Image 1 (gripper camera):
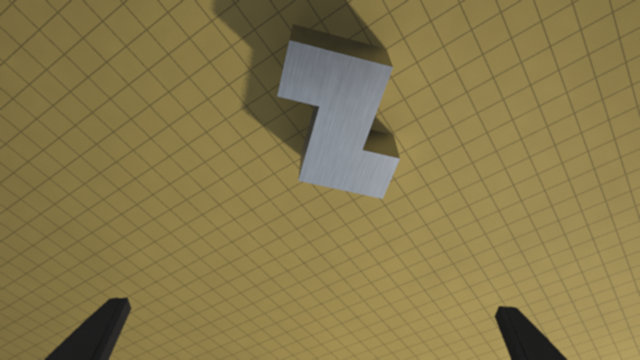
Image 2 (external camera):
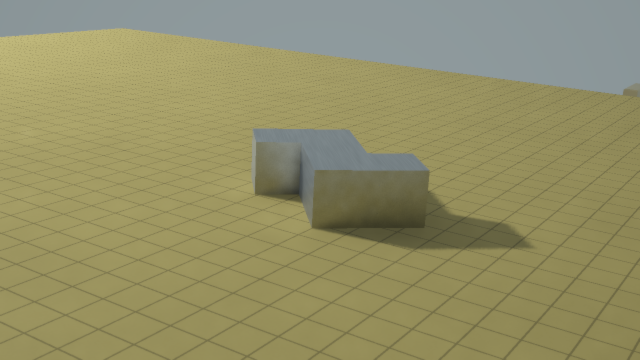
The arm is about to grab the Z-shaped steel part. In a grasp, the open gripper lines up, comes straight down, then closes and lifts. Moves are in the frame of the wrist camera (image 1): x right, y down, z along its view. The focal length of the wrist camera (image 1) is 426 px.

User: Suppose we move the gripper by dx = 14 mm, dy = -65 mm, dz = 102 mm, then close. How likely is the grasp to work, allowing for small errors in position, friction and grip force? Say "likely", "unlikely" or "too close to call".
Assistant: too close to call

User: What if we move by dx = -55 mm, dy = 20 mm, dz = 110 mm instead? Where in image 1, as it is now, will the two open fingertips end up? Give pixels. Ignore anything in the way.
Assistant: (119, 281) and (316, 285)

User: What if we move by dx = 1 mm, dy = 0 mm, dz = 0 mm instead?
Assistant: (133, 302) and (499, 310)
